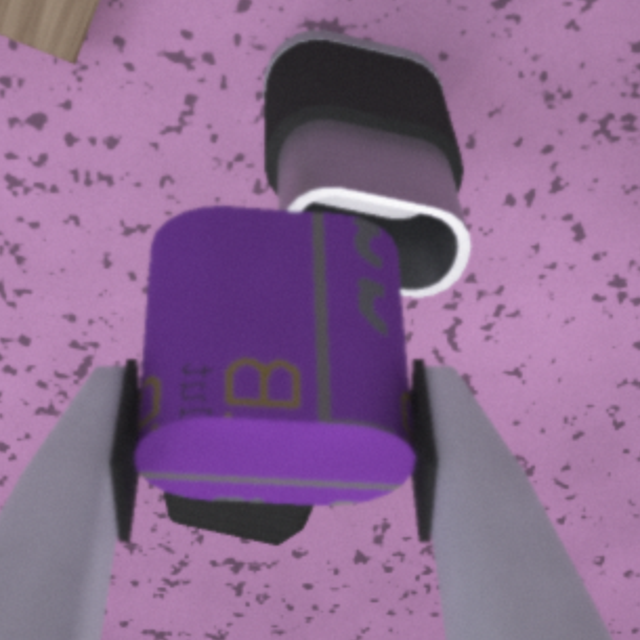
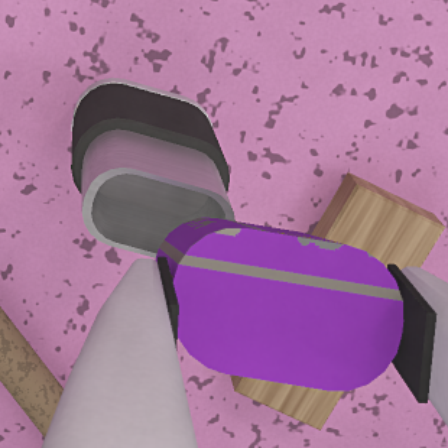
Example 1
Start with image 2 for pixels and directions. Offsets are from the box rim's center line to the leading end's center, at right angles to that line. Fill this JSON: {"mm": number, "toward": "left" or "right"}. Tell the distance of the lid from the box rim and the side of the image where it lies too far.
{"mm": 11.3, "toward": "right"}
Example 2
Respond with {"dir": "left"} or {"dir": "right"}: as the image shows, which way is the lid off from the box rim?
{"dir": "right"}
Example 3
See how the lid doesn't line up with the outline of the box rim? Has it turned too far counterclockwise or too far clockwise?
counterclockwise
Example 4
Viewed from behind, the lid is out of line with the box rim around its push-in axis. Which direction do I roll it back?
Clockwise
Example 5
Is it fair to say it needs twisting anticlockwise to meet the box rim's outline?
No
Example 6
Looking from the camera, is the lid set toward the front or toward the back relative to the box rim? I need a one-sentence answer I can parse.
It is set toward the back.
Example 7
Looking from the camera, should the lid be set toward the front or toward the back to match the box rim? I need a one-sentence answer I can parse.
It should be set toward the front.
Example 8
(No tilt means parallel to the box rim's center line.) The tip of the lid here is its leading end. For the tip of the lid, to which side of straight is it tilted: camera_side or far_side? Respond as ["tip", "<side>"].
["tip", "far_side"]
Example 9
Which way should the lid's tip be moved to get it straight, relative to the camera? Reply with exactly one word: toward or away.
toward
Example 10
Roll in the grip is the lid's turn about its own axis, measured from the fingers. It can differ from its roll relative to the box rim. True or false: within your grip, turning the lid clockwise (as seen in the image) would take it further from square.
True
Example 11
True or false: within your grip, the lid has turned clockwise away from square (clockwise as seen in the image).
True
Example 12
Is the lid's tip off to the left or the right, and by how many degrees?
The left, 6°
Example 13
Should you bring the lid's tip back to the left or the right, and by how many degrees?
The right, 6°
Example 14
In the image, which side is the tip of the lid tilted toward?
Left
